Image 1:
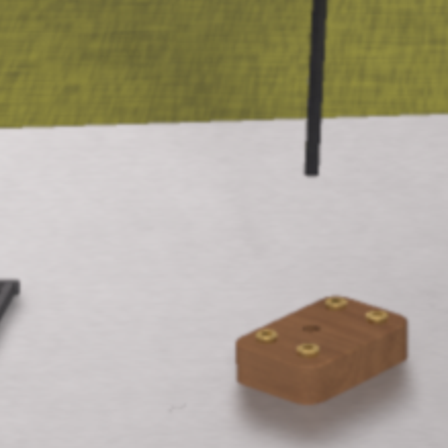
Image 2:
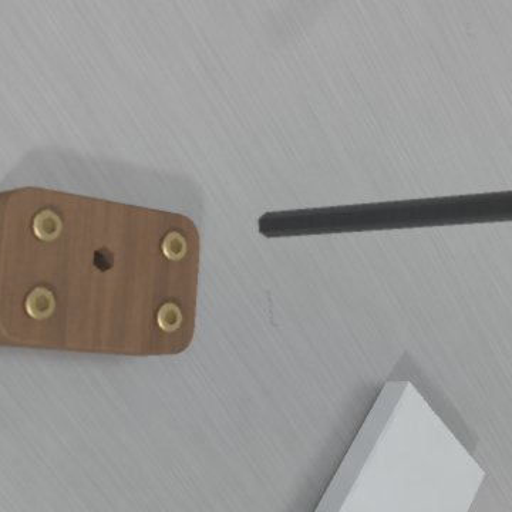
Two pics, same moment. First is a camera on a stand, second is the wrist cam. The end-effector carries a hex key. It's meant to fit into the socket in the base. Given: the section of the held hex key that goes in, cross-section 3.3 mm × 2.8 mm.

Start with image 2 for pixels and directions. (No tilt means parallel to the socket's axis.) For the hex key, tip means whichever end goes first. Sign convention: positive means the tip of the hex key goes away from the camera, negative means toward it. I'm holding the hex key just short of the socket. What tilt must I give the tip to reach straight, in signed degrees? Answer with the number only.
2
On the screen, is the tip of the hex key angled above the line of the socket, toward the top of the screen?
Yes
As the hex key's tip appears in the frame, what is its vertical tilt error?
Tip tilted up
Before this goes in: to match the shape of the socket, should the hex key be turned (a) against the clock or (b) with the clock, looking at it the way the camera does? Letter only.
b
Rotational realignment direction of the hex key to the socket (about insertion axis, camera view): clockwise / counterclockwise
clockwise
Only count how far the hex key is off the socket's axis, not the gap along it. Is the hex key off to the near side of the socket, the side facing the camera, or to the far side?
far
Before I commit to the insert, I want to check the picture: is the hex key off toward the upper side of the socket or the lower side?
It's off toward the upper side in the picture.
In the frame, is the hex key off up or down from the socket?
up
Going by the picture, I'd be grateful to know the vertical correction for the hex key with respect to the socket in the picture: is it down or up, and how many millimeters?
Down, 1 mm
